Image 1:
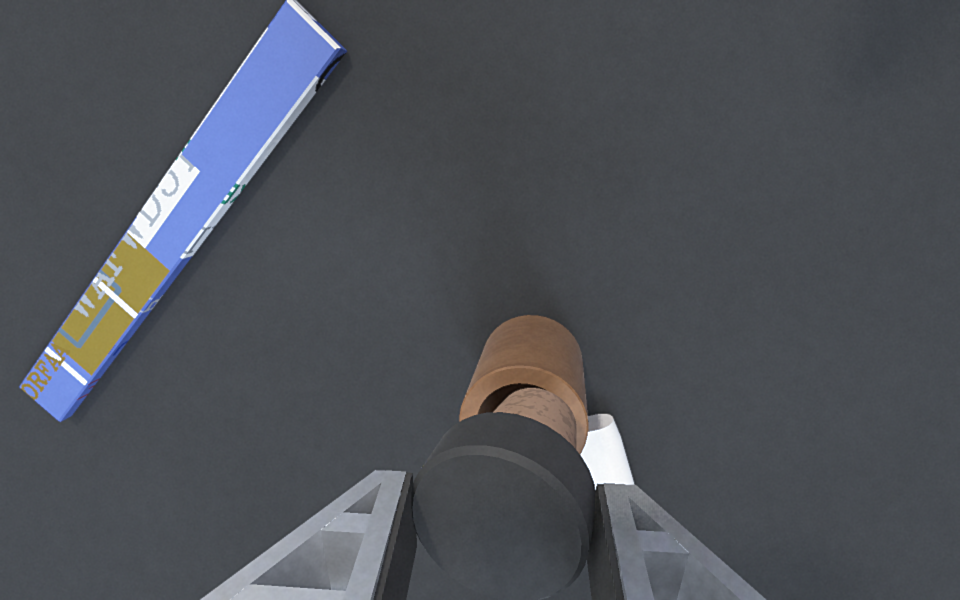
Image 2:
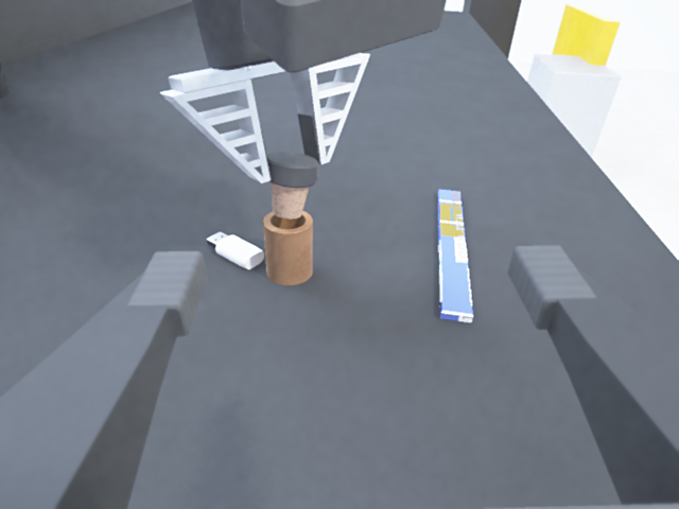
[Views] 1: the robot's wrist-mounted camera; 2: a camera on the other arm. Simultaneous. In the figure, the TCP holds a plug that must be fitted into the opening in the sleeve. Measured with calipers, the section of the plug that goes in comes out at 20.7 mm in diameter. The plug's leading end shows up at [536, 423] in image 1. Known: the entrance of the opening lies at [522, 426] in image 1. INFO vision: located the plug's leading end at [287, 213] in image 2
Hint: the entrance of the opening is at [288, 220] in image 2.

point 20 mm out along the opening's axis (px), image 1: [515, 478]
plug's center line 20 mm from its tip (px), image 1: [512, 483]
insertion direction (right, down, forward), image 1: [0.15, -0.27, 0.95]
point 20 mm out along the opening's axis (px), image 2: [287, 189]
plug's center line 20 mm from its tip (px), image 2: [290, 179]
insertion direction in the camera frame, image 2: [-0.04, 0.81, 0.58]
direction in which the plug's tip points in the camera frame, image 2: [-0.14, 0.88, 0.45]
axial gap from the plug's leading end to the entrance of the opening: 8.5 mm
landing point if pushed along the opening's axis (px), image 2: [287, 225]
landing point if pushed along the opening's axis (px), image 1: [538, 404]

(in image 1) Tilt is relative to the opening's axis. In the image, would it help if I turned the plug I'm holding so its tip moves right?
No

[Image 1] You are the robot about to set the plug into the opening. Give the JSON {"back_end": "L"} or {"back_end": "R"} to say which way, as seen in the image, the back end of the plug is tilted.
{"back_end": "L"}

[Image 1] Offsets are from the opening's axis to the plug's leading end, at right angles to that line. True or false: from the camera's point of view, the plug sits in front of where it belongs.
True

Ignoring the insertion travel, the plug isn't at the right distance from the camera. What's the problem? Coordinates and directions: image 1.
It's too close to the camera.

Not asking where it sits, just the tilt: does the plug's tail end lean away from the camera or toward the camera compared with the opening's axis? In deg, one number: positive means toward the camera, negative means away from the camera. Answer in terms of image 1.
-4

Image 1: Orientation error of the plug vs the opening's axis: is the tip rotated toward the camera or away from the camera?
toward

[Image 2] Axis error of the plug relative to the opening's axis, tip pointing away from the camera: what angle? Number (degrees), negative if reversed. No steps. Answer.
-8

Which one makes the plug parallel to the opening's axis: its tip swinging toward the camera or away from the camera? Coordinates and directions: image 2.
away
